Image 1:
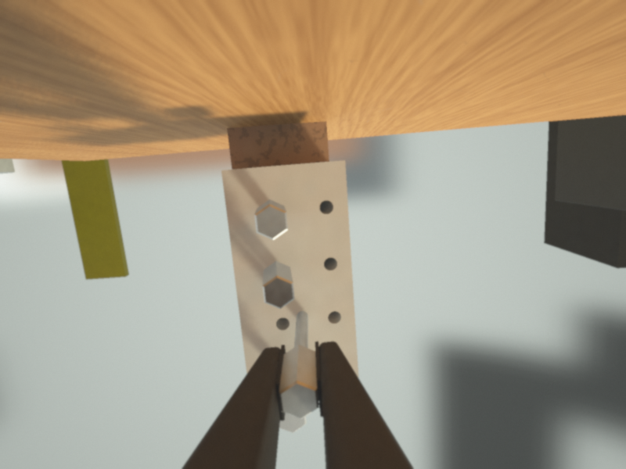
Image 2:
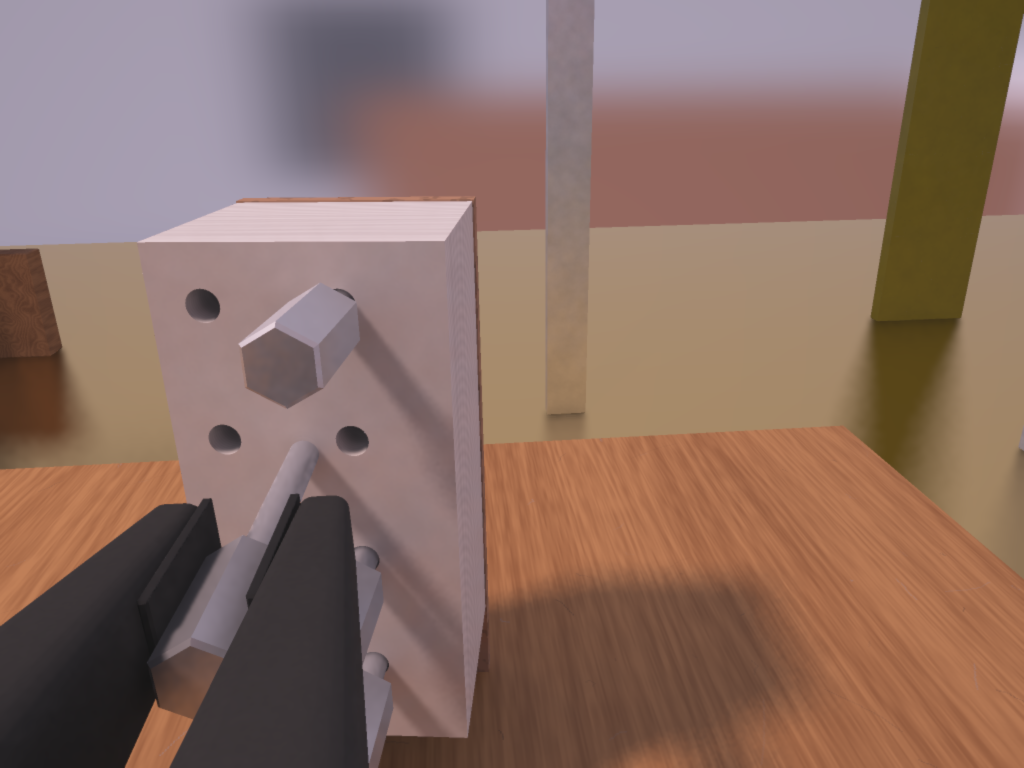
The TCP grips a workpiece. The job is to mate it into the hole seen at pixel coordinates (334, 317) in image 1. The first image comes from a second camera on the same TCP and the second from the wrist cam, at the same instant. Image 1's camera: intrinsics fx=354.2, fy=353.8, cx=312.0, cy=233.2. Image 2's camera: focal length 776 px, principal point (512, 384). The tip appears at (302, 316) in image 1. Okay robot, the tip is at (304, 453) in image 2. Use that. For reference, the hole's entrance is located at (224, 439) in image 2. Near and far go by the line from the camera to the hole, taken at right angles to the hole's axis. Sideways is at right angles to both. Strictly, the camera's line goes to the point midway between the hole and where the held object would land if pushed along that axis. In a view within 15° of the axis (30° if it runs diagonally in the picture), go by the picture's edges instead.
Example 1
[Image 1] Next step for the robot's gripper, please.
Swing the workpiece's tail end 6 degrees to the right, pivoting on its tip. Move the workpiece 12 mm to the right and 5 mm further from the camera. Then slide it straight in.
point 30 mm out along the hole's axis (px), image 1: (351, 357)
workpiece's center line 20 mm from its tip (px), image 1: (301, 342)
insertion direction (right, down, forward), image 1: [-0.11, -0.17, 0.98]
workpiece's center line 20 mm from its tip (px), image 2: (273, 522)
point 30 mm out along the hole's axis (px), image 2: (124, 548)
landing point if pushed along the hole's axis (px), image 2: (304, 452)
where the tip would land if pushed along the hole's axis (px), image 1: (302, 316)

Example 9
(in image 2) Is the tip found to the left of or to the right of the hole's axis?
right

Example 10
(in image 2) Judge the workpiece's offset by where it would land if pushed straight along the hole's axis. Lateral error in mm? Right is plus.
11 mm
